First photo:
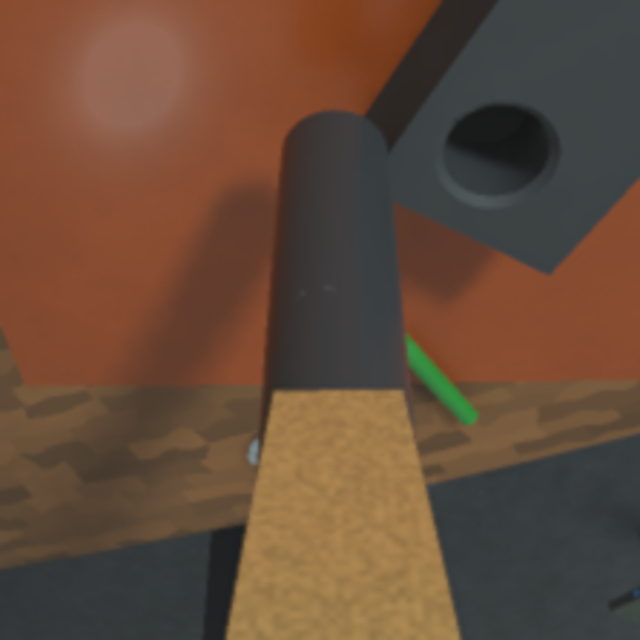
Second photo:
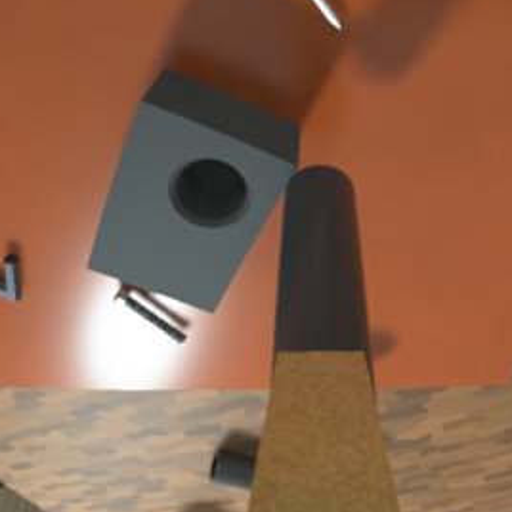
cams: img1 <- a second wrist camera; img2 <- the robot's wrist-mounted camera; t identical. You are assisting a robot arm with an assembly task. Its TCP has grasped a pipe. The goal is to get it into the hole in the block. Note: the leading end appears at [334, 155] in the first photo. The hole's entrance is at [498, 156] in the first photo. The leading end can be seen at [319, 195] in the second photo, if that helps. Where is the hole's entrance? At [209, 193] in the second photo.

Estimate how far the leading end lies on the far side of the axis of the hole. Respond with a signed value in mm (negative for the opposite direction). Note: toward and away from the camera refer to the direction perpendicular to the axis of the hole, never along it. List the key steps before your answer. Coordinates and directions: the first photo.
The first photo: leading end at [334, 155], hole at [498, 156]
The second photo: leading end at [319, 195], hole at [209, 193]
Let g be the gap along the axis, d the offset away from the first photo's camera, and s the offset to the right in the first photo
s ≈ -35.3 mm
In the first photo it looks -10.5 mm out along the axis: 0.56 g + 0.82 d + 0.14 s = -10.5
In the second photo it looks -9.1 mm out along the axis: 0.55 g - 0.71 d + 0.44 s = -9.1
Solving: g = 1.6 mm, d = -7.8 mm
Answer: -7.8
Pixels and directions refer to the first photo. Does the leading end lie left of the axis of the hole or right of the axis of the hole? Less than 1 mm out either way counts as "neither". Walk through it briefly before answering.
Leading end at [334, 155], hole at [498, 156]
Gap along the axis ≈ 1.6 mm
Pushed straight in, it lands at [334, 152]
Its miss has a component of 161.8 px left
Scale that way ≈ 4.58 px/mm
Offset = 161.8 / 4.58 = 35.3 mm
Answer: left
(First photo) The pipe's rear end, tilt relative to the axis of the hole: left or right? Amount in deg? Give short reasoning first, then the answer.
Leading end at [334, 155]
50 mm back along its center line: [335, 315]
If it were straight, that would be at [335, 315]
The difference has a component of 0.0 px right
At about 5.89 px/mm, that's 0.0 / 5.89 = 0.0 mm
Its rear end leans asin(0.0 / 50) = 0° that way
Answer: 0°
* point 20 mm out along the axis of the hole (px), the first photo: [514, 210]
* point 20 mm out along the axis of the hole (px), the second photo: [199, 228]
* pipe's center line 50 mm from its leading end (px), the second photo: [321, 301]
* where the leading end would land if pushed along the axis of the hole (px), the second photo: [319, 192]
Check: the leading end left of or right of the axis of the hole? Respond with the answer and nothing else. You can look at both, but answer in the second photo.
right
